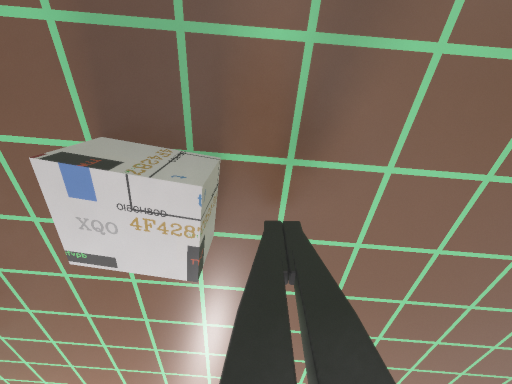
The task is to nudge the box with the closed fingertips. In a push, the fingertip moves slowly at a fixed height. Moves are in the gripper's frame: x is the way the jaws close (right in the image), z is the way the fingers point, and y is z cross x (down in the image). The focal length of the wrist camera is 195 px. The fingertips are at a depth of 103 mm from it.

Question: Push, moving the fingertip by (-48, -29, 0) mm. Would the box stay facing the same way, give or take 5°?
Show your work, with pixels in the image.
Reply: The push goes from (281, 226) to (181, 175).
In the image, it goes mostly left.
The center of mass is at (148, 208). Projected to the push's height, it's at (151, 205).
The push's line passes above the center of mass.
Pushing left, above the center of mass, turns it counterclockwise.
Answer: No.

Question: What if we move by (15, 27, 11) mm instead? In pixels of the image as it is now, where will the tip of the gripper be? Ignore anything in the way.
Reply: (302, 250)

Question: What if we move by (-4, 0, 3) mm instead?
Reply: (273, 223)

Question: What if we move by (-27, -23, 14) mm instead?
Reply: (232, 175)
